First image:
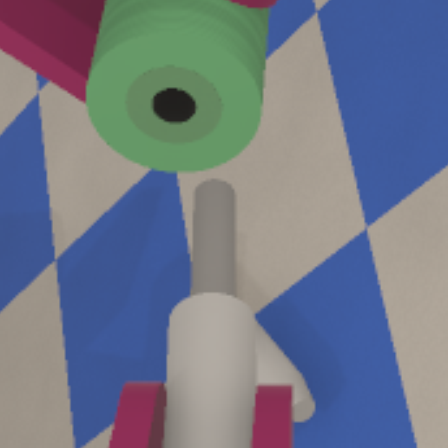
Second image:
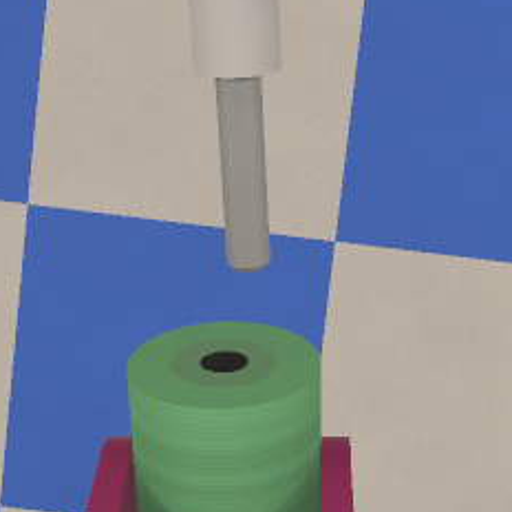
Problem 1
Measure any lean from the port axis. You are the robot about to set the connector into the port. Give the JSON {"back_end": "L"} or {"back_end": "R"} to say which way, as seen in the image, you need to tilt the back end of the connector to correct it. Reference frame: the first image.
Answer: {"back_end": "L"}
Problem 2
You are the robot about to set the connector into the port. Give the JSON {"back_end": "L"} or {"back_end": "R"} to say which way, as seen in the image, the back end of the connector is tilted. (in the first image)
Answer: {"back_end": "R"}
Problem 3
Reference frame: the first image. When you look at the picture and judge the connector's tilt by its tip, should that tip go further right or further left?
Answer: The tip should go further right.
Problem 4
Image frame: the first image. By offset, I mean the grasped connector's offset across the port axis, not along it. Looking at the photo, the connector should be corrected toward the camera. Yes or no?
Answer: Yes
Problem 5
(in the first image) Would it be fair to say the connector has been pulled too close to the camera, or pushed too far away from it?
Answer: pushed
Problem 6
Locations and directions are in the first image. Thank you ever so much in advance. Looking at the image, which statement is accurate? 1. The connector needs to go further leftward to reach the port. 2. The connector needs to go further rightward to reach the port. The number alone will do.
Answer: 1
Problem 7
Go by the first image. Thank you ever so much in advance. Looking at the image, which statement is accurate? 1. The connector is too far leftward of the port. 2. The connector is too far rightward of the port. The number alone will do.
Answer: 2
